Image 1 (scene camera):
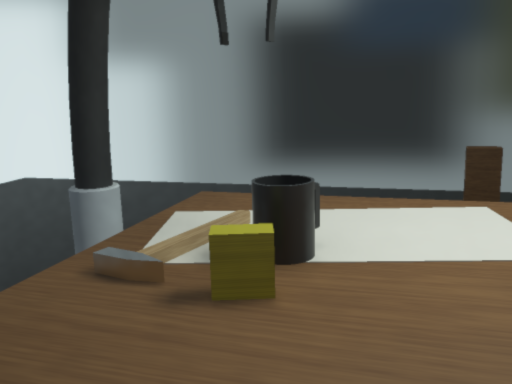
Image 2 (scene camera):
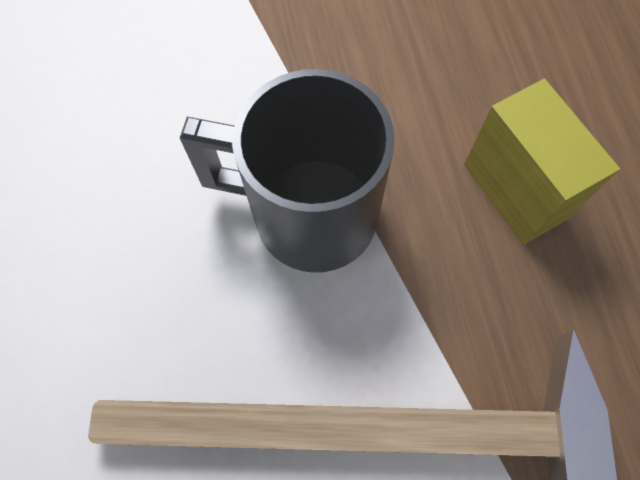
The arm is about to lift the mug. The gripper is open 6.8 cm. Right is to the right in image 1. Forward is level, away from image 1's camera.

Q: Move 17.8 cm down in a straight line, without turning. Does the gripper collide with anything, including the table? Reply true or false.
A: false
